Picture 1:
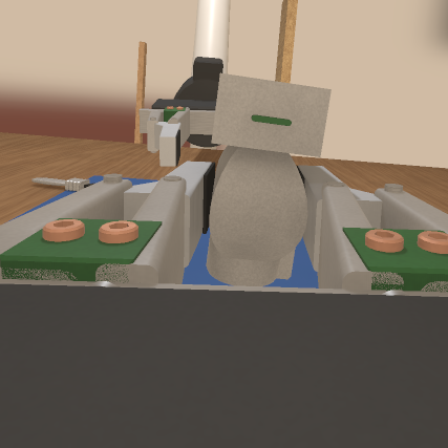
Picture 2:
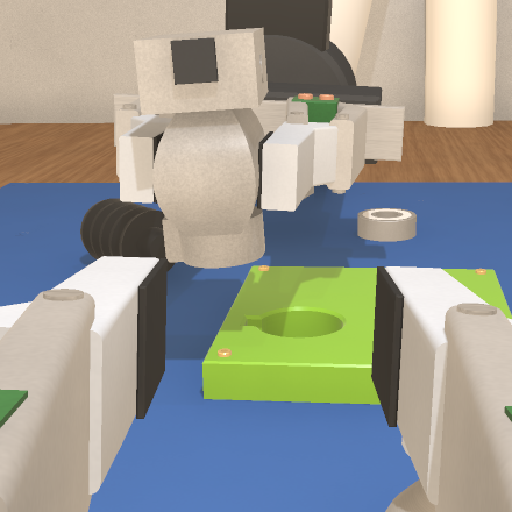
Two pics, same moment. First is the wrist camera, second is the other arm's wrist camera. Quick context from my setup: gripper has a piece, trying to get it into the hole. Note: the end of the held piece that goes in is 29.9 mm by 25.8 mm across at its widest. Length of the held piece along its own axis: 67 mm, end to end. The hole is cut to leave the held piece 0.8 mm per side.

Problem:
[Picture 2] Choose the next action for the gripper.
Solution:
Swing the piece's top 3 deg to the right, pivoting on its leading end. Twist it 4 deg clockwise, as seen from its top. Shift the piece 23.4 mm to the right and 5.6 mm away from the viewer. Then guide it straight in.
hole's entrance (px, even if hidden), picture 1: (170, 342)
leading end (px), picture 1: (242, 271)
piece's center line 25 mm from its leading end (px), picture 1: (251, 203)
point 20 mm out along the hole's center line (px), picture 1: (173, 287)
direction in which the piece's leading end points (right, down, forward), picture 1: [-0.14, 0.98, 0.13]
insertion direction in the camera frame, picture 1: [-0.09, 0.99, 0.14]
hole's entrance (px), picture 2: (300, 321)
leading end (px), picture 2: (223, 256)
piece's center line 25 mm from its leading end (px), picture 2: (216, 176)
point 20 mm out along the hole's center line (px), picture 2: (299, 261)
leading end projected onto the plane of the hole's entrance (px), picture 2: (226, 329)
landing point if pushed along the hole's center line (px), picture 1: (236, 332)
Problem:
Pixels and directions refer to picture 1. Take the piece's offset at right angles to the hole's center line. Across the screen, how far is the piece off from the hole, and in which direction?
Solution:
23.0 mm to the right
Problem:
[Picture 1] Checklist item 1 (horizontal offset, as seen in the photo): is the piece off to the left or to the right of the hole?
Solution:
Right
